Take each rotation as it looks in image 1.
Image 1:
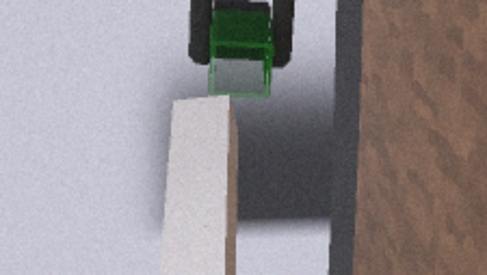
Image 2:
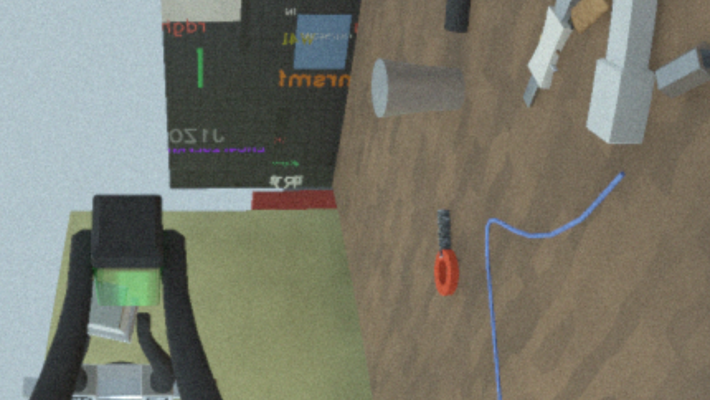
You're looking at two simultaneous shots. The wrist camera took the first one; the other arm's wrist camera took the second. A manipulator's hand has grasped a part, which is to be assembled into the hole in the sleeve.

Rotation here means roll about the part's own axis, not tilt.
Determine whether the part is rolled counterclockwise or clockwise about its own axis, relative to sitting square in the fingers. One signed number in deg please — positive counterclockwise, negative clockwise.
12
